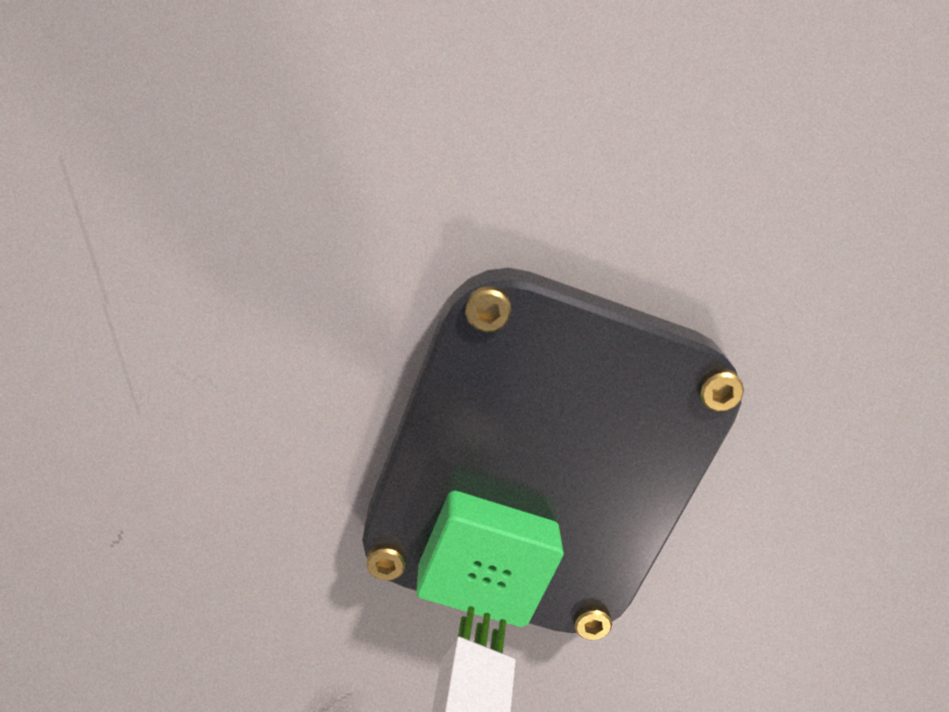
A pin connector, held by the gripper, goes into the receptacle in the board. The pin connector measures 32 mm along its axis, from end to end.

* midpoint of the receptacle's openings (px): (489, 575)
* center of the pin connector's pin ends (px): (483, 619)
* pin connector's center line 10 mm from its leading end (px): (475, 679)
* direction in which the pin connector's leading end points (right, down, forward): [0.13, -0.55, 0.83]
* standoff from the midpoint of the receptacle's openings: 13.1 mm
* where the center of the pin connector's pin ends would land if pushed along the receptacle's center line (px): (481, 562)

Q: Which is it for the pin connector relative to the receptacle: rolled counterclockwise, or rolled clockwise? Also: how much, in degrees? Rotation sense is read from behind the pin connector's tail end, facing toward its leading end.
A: clockwise, 4.3°

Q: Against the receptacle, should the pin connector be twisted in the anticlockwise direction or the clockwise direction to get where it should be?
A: anticlockwise

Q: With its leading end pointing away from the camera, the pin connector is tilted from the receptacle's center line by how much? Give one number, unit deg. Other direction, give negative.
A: -9.0

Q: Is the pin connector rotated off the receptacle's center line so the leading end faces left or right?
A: right

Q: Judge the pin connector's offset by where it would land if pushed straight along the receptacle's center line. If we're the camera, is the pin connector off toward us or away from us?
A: toward us

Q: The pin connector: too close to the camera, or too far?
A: Too close

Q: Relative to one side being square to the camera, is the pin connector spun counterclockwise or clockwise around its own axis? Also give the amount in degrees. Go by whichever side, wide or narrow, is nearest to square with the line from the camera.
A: clockwise, 19.3°
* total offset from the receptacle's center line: 2.9 mm
